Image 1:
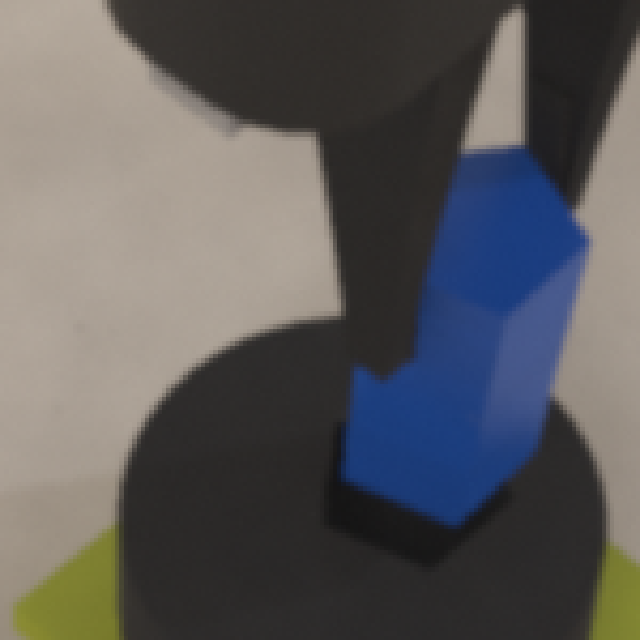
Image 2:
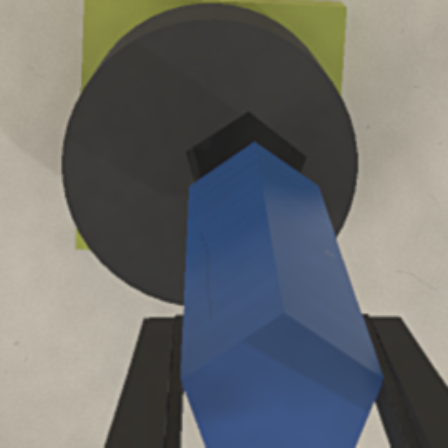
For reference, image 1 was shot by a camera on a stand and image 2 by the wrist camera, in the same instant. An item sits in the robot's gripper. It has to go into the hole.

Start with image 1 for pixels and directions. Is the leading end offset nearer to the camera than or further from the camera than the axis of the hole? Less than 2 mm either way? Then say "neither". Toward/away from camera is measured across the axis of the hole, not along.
neither
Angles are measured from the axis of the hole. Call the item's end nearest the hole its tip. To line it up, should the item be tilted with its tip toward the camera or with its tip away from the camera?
Tilt it 3° with its tip toward the camera.
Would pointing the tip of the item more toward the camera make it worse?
No
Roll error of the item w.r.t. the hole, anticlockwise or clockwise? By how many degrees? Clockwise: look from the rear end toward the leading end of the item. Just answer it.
Anticlockwise, 3°
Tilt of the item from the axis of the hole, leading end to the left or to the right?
Left
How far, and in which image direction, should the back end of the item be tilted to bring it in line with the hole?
4° to the left
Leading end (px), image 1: (432,438)
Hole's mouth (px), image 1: (411,483)
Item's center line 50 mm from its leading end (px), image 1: (476,243)
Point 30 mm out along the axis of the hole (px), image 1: (423,365)
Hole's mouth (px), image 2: (245,173)
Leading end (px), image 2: (253,205)
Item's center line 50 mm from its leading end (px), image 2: (278,384)
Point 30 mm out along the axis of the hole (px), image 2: (254,235)
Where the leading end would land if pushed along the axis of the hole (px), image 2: (249,181)
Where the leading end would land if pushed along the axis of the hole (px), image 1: (426,487)
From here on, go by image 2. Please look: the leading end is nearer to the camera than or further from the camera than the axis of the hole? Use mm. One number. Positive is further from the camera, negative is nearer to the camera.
+2.2
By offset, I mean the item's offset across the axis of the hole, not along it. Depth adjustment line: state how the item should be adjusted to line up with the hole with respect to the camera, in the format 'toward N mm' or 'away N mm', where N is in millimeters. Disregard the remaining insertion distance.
toward 2.2 mm
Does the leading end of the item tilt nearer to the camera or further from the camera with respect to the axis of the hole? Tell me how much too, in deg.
Nearer, 4°
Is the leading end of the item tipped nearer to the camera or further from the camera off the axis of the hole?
Nearer
